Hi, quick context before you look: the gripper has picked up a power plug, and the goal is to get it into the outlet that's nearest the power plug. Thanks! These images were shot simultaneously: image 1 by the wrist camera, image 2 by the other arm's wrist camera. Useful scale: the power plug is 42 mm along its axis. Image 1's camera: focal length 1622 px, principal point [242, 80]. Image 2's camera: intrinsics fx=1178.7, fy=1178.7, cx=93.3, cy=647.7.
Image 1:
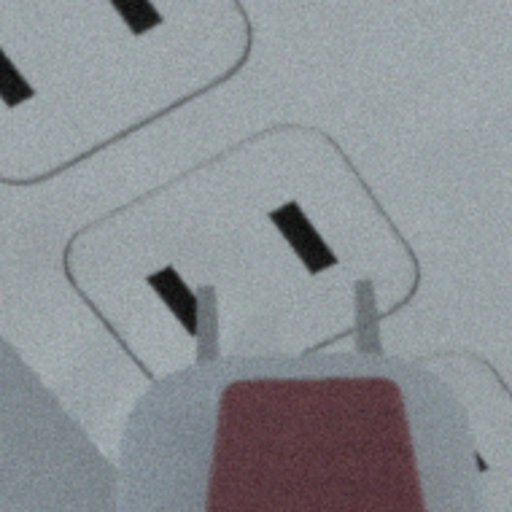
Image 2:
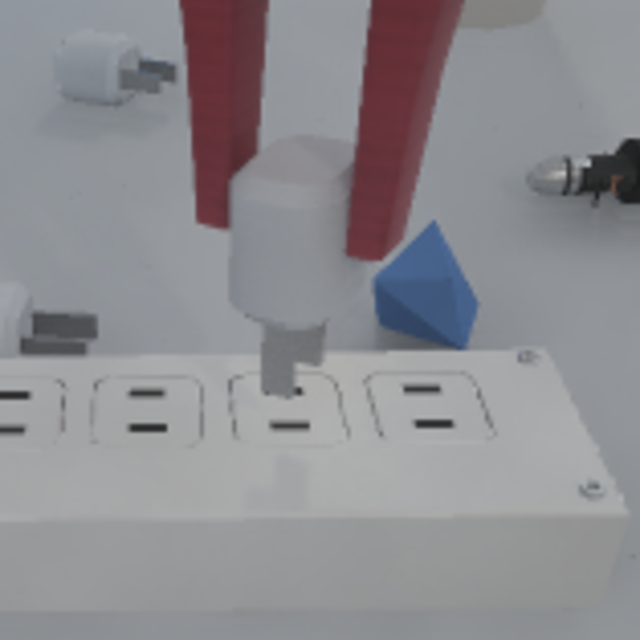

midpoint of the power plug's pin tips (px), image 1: [285, 311]
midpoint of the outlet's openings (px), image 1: [241, 270]
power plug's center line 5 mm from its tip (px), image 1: [288, 349]
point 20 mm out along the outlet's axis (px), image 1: [237, 419]
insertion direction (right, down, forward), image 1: [0.01, -0.47, 0.88]
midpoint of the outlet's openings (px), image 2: [286, 408]
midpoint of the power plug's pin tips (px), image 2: [292, 379]
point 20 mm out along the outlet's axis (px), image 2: [294, 314]
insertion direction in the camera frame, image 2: [0.04, 0.73, 0.68]
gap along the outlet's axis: 9.0 mm
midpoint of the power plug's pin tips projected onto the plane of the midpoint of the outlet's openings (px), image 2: [288, 420]
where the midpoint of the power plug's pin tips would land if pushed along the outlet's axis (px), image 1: [284, 249]

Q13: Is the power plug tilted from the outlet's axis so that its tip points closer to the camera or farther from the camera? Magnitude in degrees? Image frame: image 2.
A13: 1° farther

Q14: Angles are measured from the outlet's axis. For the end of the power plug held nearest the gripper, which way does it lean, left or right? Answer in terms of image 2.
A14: left

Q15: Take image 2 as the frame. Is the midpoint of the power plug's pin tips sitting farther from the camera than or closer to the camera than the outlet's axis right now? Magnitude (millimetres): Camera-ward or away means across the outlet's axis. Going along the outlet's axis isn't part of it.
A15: 4.3 mm closer

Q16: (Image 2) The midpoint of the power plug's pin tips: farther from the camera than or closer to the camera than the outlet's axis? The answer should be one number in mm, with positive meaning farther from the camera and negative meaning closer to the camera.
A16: -4.3

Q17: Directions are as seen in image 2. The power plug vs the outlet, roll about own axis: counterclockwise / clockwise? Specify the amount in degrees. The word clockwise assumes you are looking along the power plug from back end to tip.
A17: 30° clockwise
